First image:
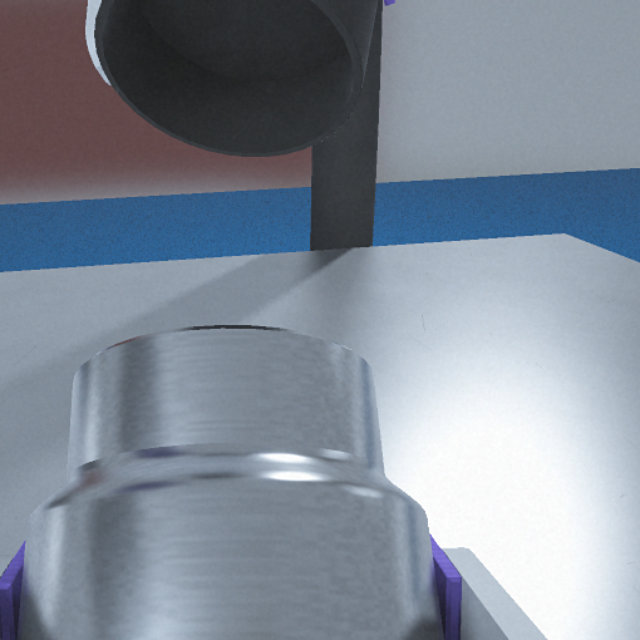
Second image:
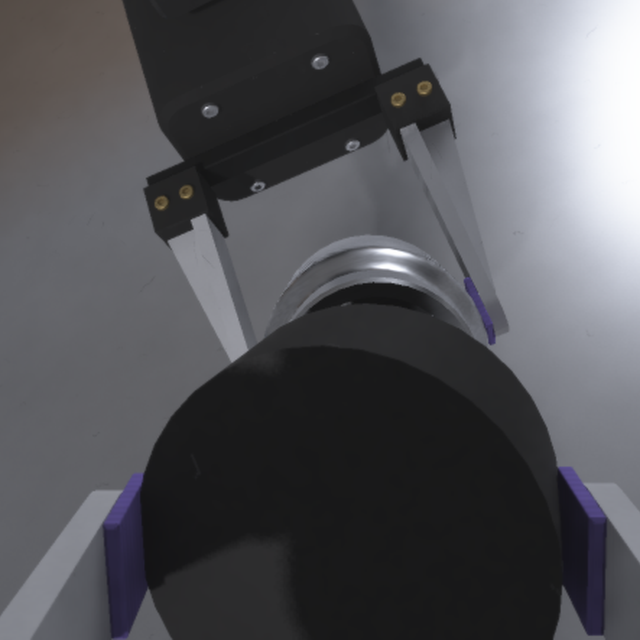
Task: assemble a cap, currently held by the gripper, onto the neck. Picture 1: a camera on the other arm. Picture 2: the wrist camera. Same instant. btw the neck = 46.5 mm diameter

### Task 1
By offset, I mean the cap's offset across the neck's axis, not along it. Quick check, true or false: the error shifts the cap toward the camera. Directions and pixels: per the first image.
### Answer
True
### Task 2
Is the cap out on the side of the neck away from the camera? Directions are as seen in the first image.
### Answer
No
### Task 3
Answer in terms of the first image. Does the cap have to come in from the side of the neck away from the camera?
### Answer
No
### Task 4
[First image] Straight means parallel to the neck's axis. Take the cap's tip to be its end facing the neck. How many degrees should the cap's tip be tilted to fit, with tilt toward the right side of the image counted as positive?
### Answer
14°
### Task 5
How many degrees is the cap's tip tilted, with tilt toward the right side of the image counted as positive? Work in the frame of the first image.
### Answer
-14°
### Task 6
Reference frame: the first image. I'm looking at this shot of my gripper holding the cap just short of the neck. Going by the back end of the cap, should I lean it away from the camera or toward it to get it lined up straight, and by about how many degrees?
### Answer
Away from the camera, 2°
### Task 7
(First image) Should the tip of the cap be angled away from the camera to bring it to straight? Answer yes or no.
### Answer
no
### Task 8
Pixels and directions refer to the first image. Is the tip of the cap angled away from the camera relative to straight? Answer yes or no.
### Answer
yes
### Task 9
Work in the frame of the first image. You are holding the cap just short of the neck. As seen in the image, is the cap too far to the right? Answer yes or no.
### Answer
Yes
